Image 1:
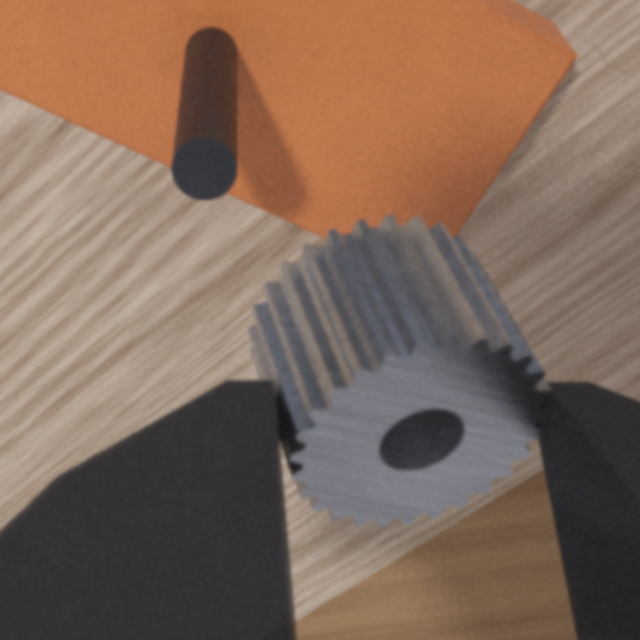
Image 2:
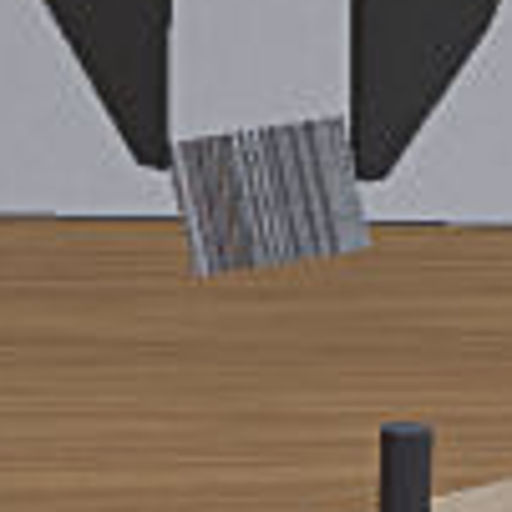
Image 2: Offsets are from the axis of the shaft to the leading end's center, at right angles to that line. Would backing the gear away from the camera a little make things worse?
Yes

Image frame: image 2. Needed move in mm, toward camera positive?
4.8 mm

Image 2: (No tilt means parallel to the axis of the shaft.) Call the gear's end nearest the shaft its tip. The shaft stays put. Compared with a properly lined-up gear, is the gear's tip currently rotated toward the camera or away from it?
The tip is rotated 8° toward the camera.

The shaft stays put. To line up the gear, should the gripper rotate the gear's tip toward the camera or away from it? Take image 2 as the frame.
Rotate the tip 8° away from the camera.

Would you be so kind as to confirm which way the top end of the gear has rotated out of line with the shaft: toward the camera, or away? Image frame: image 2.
Away

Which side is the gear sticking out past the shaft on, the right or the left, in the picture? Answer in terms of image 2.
left

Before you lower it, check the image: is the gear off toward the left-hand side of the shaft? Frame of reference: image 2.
Yes

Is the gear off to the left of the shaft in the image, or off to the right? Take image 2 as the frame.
It's off to the left.

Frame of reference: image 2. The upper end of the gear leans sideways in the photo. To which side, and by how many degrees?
Left, 13°
